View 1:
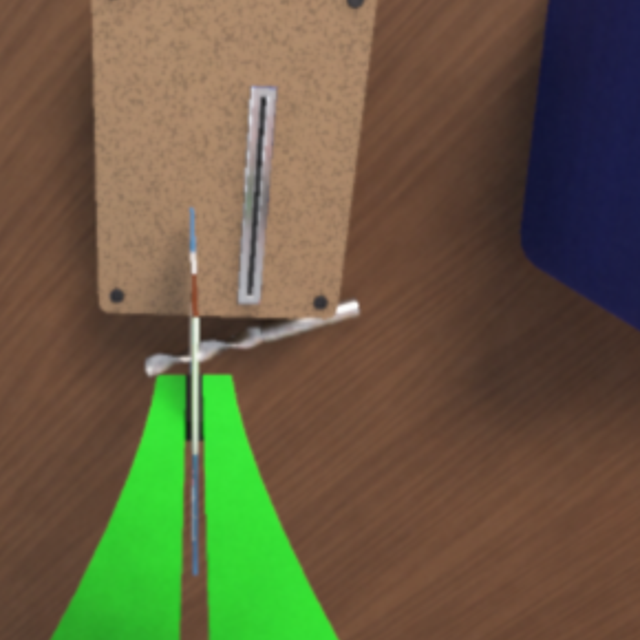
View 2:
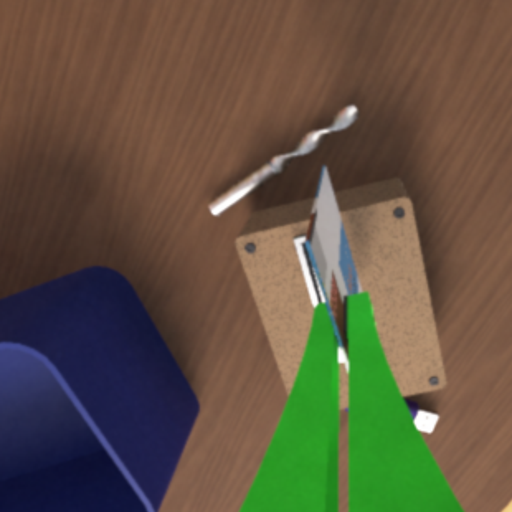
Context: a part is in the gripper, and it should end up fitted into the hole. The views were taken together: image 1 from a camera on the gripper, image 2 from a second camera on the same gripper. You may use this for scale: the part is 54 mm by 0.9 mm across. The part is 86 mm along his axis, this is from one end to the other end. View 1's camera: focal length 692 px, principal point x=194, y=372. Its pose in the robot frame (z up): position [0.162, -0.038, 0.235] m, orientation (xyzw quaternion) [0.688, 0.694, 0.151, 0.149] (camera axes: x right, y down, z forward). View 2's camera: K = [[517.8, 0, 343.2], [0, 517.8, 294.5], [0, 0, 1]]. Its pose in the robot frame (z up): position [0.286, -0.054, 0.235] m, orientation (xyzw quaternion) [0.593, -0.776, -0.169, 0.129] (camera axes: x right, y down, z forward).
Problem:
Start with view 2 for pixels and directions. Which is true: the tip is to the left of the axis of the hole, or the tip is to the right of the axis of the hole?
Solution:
Right

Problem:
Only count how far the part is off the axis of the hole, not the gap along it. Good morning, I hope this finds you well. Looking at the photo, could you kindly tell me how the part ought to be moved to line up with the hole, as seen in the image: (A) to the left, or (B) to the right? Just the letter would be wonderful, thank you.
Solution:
A

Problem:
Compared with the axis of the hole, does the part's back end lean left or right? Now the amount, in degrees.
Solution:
Left, 1 degree

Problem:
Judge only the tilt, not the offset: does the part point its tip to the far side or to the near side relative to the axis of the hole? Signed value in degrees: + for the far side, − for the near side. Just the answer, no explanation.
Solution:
0

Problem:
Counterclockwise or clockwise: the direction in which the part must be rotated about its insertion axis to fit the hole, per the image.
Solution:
clockwise

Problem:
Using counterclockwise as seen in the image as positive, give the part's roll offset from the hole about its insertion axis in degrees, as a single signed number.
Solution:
2

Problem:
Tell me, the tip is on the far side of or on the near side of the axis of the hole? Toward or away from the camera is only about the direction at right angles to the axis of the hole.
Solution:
Near side
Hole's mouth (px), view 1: x=256, y=202
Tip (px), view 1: x=192, y=300
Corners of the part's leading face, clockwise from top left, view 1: x=190, y=212, x=193, y=212, x=193, y=380, x=190, y=380
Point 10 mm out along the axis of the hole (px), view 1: x=259, y=210
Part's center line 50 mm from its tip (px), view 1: x=193, y=372
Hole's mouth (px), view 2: x=320, y=303
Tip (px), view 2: x=344, y=233
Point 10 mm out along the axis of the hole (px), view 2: x=319, y=314
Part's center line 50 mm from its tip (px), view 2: x=342, y=285
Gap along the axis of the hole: 3.0 mm
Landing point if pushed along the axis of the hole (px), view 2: x=344, y=231
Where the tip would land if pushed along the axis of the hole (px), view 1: x=192, y=297
